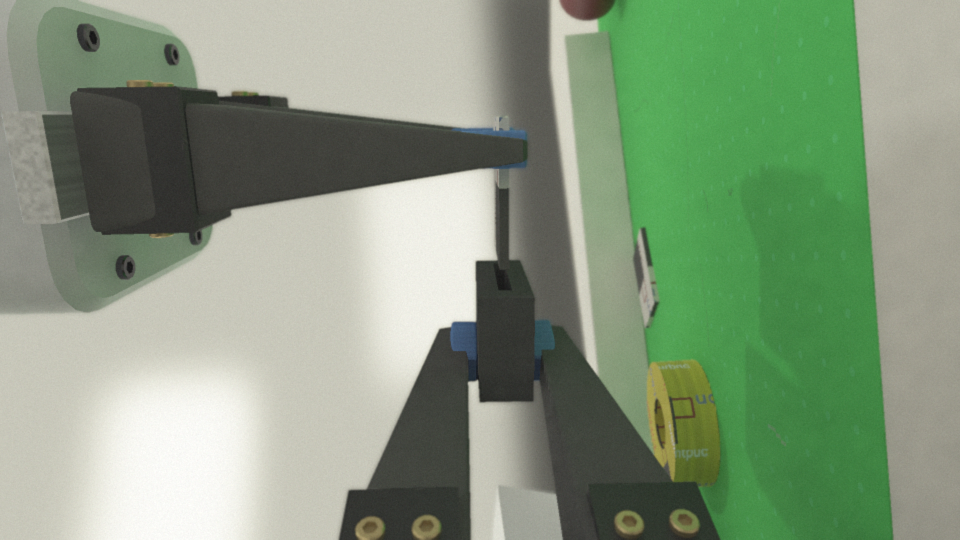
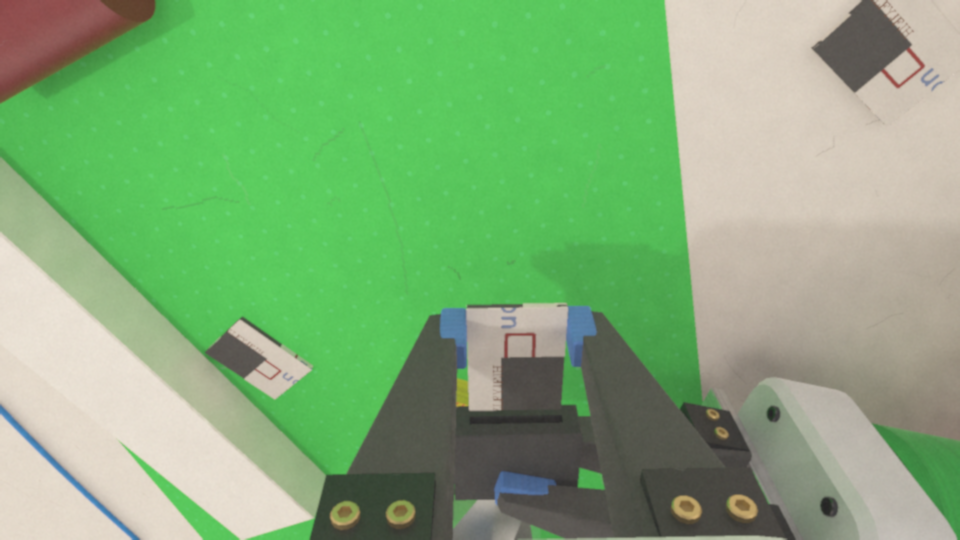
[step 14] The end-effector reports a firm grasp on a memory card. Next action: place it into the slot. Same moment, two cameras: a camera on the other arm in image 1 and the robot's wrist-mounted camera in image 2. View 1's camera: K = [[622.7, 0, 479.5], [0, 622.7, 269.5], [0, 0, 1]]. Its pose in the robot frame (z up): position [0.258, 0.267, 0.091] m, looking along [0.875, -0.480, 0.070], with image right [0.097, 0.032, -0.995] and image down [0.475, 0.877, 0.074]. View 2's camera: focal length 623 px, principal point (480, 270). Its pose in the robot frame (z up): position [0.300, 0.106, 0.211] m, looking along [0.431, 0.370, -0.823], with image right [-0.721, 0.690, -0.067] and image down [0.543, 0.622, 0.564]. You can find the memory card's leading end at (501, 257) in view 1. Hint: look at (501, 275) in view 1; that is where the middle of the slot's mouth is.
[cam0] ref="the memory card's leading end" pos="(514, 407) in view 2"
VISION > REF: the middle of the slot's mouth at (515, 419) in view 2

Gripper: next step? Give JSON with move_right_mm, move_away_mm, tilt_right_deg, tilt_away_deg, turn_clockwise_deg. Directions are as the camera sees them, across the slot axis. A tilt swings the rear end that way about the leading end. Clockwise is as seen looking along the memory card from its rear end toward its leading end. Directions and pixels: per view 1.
{"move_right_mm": 0.2, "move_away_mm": -0.3, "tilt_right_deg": 0, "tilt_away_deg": 0, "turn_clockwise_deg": 0}
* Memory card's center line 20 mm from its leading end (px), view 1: (500, 170)
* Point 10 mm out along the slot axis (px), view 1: (501, 233)
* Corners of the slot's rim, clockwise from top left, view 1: (493, 263), (504, 263), (512, 290), (498, 290)
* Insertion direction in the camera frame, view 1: [0.01, 0.97, 0.24]
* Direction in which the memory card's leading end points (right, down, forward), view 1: [0.01, 0.97, 0.24]
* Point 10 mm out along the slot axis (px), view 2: (516, 390)
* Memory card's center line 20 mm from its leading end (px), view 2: (516, 346)
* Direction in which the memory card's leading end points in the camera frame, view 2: [0.01, 0.87, 0.50]
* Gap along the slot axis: 4.3 mm
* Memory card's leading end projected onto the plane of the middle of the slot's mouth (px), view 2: (514, 419)
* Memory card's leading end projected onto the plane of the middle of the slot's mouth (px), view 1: (501, 275)
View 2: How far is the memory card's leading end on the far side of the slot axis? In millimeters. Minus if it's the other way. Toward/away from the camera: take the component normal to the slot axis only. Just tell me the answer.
-0.2
